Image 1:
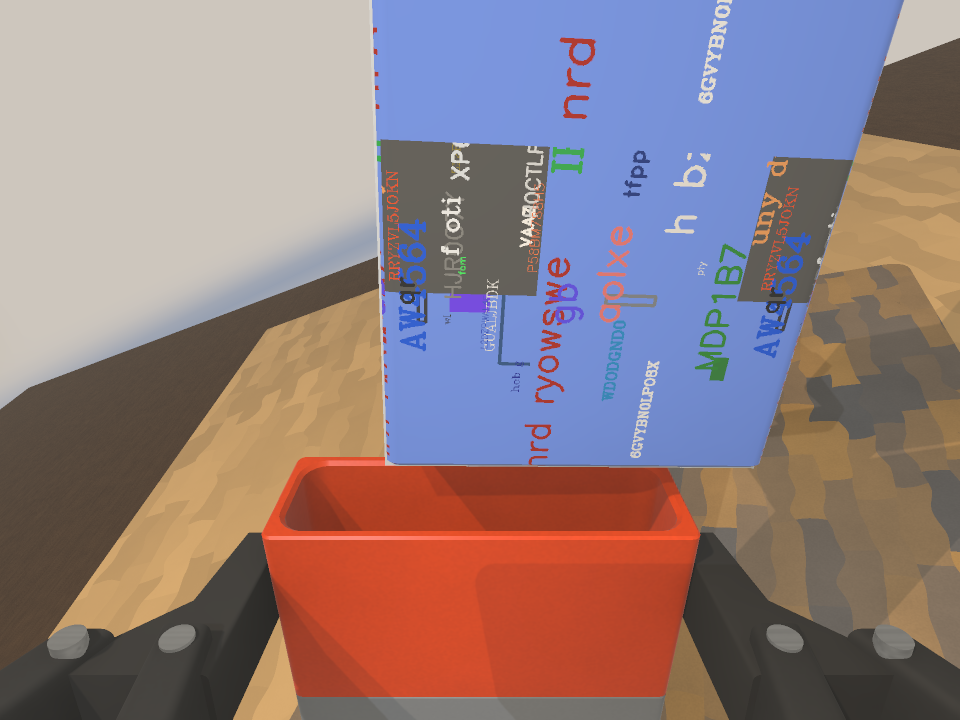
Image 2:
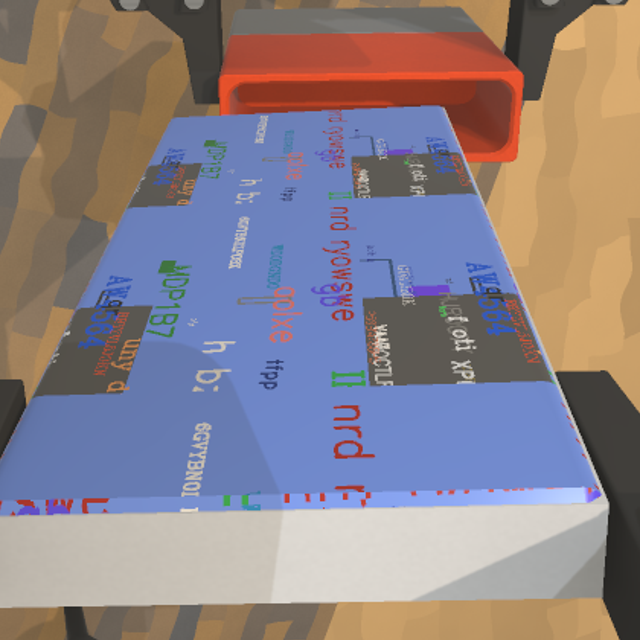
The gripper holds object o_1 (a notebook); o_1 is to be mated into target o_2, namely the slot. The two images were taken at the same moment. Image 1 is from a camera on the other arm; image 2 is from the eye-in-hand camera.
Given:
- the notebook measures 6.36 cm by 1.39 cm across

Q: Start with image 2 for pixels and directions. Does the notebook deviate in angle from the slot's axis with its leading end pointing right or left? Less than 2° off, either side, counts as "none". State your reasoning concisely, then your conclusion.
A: Leading end at (306, 138)
50 mm back along its center line: (301, 236)
If it were straight, that would be at (314, 236)
The difference has a component of 12.2 px left
At about 5.59 px/mm, that's 12.2 / 5.59 = 2.2 mm
Its rear end leans asin(2.2 / 50) = 3° that way, so its leading end points right
Answer: Right

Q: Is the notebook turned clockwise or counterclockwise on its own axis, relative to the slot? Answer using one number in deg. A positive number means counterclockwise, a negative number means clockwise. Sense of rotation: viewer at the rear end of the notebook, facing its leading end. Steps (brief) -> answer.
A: Across its leading end, its midline runs from (173, 144) to (442, 132)
Matched to the slot, that would run from (173, 137) to (442, 138)
So it's rolled about 3° counterclockwise
Answer: 3

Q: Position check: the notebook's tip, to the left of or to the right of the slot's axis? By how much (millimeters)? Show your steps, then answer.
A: Leading end at (306, 138), slot at (370, 119)
Gap along the axis ≈ 9.2 mm
Pushed straight in, it lands at (305, 124)
Its miss has a component of 64.6 px left
Scale that way ≈ 4.13 px/mm
Offset = 64.6 / 4.13 = 15.6 mm
Answer: Left, 15.6 mm

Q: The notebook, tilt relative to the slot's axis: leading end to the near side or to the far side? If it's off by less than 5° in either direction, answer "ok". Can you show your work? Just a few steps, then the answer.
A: If it were straight, the notebook would be seen about 21° from end-on
It's seen about 20° from end-on
Its rear end leans 21 - 20 = 1° to the near side, so its leading end points to the far side
Answer: ok

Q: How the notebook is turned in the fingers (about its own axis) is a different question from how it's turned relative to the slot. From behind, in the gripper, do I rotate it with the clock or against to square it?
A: with

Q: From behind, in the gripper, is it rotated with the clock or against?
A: against
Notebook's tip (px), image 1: (569, 446)
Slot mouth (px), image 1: (480, 492)
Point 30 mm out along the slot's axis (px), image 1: (480, 341)
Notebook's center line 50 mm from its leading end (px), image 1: (610, 145)
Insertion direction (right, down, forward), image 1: [0.00, 0.90, 0.44]
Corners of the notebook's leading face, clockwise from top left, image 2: (171, 120), (442, 107), (442, 156), (176, 167)
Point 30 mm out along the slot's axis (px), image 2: (384, 167)
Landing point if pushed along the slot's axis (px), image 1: (566, 488)
